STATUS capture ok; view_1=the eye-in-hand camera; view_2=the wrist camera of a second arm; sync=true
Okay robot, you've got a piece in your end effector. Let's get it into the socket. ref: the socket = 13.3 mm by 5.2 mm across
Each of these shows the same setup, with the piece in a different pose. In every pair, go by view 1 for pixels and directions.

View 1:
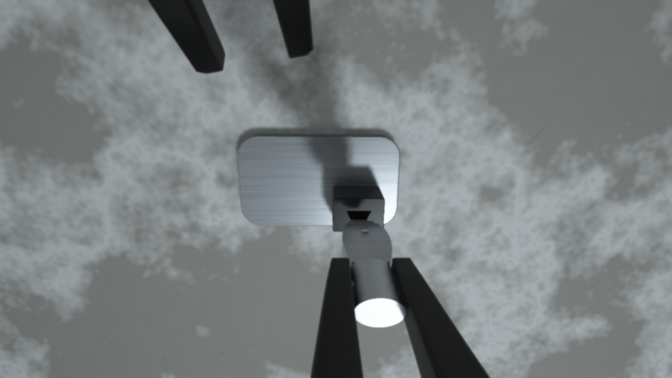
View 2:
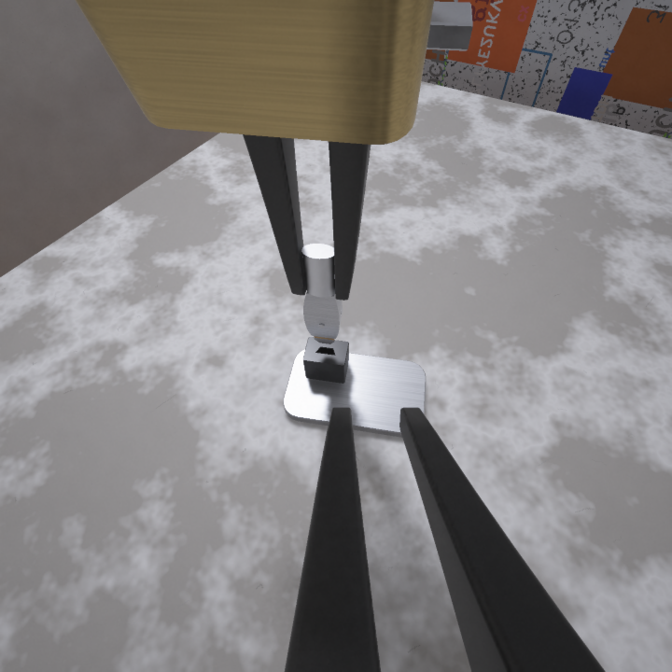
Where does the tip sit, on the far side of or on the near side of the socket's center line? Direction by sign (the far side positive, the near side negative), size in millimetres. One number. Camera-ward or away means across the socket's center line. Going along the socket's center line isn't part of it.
0
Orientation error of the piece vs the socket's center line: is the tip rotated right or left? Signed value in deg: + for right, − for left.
0
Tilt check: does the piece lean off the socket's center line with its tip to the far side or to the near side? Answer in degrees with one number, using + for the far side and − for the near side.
0
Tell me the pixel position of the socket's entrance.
(358, 215)
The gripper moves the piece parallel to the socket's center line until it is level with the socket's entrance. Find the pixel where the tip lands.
(358, 215)

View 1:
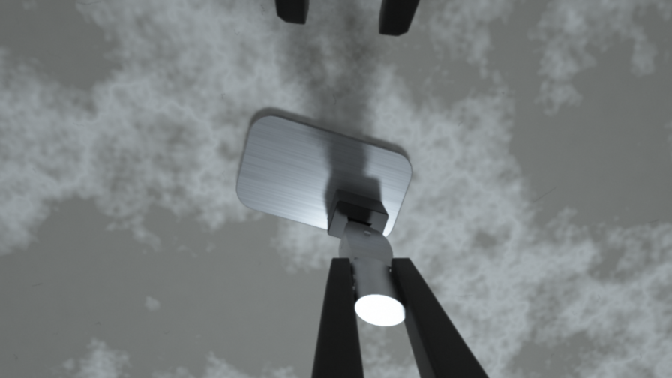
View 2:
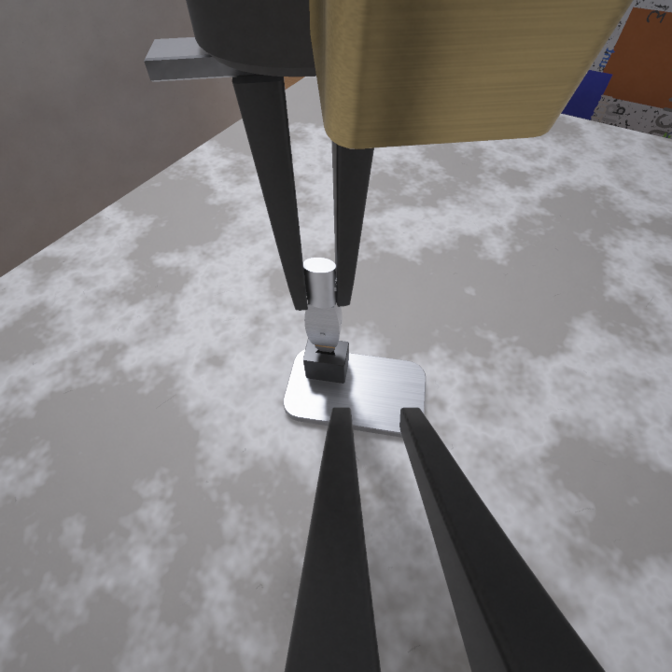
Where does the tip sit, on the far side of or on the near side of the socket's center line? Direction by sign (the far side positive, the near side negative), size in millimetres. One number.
0
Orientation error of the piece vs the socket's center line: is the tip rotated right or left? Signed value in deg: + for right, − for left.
0
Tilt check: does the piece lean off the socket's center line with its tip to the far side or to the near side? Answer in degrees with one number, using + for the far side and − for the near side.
0
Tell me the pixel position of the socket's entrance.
(358, 225)
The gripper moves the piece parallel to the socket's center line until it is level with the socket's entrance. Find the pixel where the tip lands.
(358, 225)

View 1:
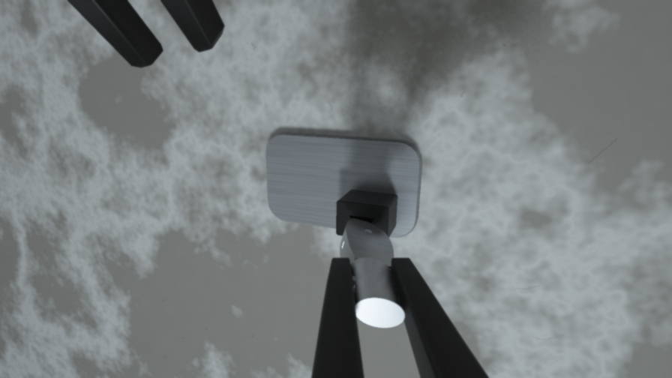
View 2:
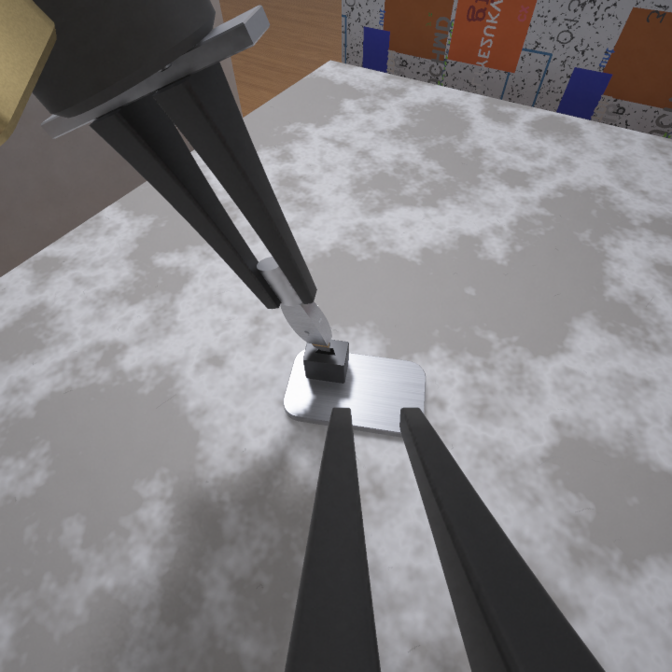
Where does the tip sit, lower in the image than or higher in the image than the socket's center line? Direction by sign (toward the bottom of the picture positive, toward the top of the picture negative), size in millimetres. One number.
0
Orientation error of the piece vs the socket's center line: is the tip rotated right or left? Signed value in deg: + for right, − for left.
-21
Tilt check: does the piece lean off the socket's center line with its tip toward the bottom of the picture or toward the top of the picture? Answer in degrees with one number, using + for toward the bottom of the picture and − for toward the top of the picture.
-1
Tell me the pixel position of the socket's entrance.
(361, 221)
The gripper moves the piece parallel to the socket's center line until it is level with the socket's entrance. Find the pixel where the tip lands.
(360, 221)
